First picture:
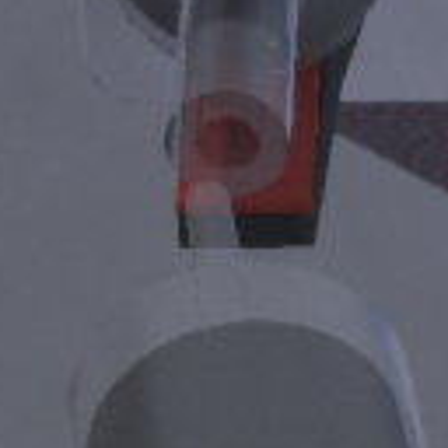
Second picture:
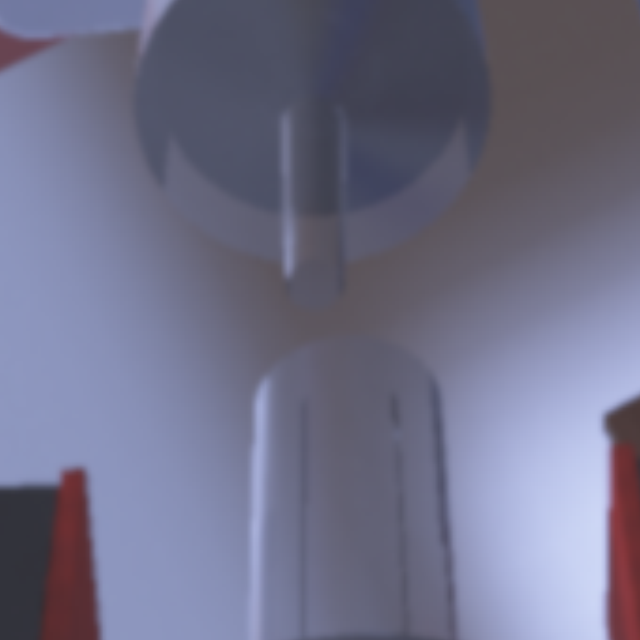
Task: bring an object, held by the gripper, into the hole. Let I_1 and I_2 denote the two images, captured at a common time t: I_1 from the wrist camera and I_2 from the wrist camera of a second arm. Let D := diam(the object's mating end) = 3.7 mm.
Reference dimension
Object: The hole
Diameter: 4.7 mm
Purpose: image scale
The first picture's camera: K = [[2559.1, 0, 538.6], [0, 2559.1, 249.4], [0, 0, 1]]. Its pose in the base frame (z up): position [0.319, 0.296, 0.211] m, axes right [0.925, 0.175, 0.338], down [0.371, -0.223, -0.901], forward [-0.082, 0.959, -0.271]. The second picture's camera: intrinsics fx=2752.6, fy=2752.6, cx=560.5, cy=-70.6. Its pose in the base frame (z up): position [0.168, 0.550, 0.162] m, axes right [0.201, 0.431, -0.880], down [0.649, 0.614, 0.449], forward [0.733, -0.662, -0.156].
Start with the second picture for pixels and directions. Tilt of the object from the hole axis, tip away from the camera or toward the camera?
toward
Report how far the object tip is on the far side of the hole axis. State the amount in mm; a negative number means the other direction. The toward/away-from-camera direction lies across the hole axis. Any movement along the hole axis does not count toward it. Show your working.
The second picture: tip at (315, 284), hole at (349, 410)
The first picture: tip at (206, 198), hole at (227, 144)
Let g be the gap along the axis, d the offset away from the second picture's camera, and s the offset to the right in the second picture
s ≈ -1.6 mm
In the second picture it looks 6.5 mm out along the axis: 0.61 g - 0.79 d - 0.01 s = 6.5
In the first picture it looks -1.1 mm across the axis (right is positive): 0.99 d + 0.14 s = -1.1
Solving: g = 9.5 mm, d = -0.9 mm
So: -0.9
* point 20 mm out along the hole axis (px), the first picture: (212, 307)
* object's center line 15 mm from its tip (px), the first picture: (226, 325)
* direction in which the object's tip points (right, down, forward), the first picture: [-0.19, -0.56, 0.81]
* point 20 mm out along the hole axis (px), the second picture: (344, 185)
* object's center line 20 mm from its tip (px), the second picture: (314, 127)
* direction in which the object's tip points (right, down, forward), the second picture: [0.09, 0.34, -0.94]
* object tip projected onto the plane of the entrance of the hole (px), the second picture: (315, 397)
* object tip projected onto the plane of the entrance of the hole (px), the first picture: (214, 125)
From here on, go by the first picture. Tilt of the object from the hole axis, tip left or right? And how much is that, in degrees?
8° left
